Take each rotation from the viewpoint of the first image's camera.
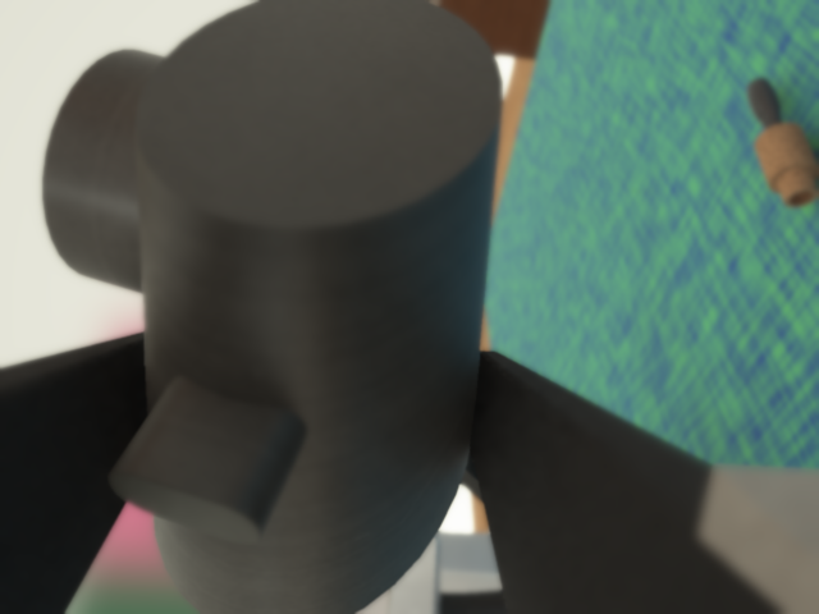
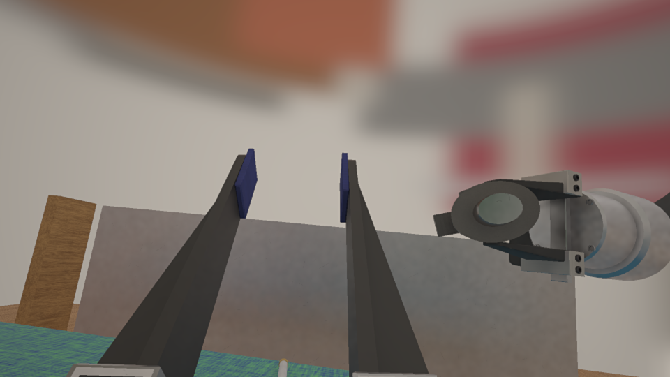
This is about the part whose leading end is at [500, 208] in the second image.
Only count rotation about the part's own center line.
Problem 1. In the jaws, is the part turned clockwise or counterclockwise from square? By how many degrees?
Clockwise, 15.9°

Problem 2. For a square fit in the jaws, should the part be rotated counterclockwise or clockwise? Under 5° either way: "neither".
Counterclockwise
